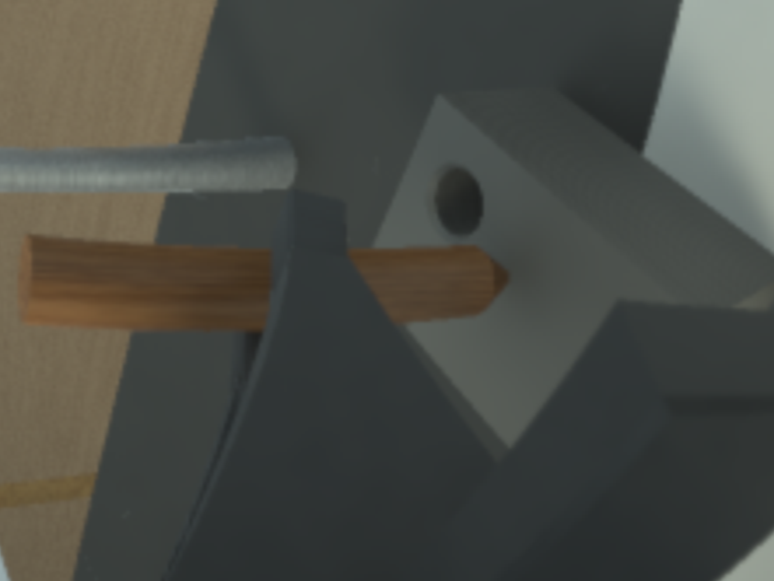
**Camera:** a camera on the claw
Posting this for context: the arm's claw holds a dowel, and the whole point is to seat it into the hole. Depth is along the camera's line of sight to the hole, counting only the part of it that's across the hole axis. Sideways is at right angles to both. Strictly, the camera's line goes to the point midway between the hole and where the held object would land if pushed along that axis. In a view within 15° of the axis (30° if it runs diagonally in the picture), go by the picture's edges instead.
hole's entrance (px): (453, 203)
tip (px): (505, 277)
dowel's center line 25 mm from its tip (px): (383, 286)
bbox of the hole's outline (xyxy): [430, 169, 479, 238]
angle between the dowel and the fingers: 71°
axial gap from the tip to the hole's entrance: 0 mm
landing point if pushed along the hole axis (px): (506, 277)
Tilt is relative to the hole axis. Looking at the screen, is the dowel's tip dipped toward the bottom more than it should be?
Yes
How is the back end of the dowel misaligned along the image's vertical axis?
Tilted up
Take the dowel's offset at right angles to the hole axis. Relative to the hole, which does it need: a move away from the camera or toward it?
away
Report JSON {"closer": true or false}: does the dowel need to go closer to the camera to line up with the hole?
{"closer": false}
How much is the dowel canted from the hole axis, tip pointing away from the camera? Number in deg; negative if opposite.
-5
